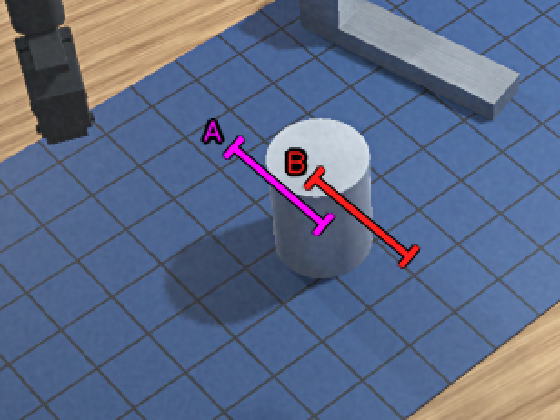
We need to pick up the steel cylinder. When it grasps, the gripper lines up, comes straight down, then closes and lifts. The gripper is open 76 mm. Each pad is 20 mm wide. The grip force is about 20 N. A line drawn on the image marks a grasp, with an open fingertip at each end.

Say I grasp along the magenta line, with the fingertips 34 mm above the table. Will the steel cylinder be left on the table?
Yes
